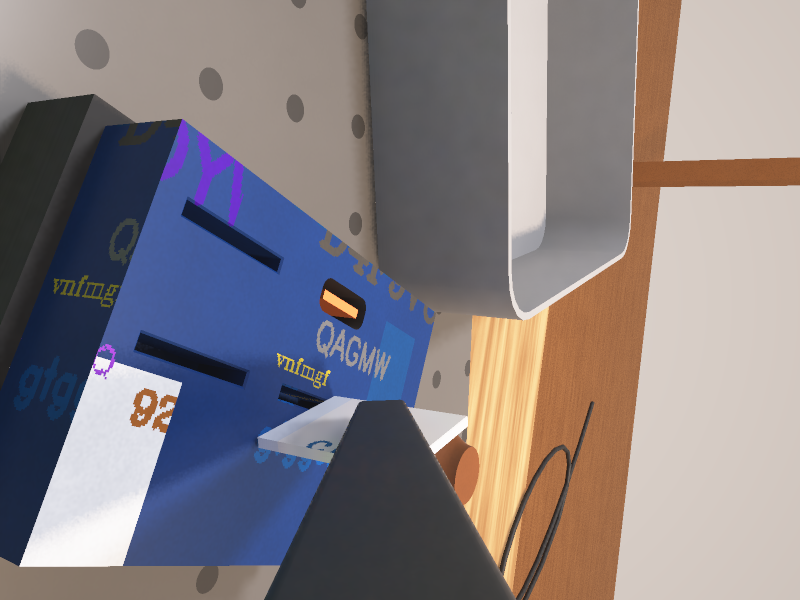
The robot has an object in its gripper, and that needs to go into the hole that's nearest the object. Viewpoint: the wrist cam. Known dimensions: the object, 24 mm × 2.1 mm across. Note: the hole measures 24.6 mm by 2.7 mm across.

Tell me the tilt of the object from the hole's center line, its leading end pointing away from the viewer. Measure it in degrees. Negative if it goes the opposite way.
1
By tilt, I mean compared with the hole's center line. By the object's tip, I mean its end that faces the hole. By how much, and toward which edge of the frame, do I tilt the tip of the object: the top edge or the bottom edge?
2° toward the top edge
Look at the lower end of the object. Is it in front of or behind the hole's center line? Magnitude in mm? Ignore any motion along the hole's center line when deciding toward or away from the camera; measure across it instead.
In front, 5.2 mm
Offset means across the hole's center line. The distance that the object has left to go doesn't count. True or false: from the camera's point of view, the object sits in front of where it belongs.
True
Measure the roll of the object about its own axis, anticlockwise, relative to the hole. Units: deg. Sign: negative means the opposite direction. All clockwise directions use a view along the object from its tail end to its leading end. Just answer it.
31
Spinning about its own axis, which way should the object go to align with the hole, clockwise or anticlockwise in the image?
It should go clockwise.
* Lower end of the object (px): (298, 419)
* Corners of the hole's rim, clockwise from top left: (283, 385), (349, 409), (346, 421), (279, 398)
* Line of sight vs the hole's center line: 54°
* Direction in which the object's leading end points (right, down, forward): [-0.85, -0.05, 0.52]
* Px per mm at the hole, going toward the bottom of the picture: 4.8
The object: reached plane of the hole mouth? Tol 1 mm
Yes
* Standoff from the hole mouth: 0.2 mm
